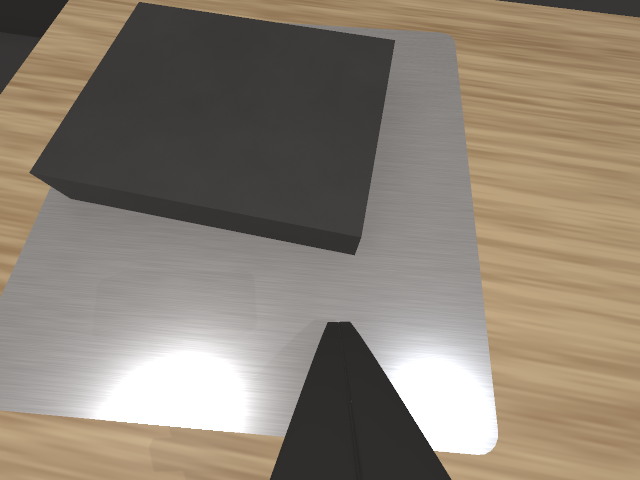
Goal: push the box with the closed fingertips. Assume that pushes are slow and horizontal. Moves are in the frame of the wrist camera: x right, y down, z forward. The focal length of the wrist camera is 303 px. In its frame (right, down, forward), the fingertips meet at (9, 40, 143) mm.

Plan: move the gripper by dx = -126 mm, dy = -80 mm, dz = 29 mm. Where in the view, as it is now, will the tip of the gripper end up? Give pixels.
(115, 170)

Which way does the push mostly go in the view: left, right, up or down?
left

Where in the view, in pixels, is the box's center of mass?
(237, 117)

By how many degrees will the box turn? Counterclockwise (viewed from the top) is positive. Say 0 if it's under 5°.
-10
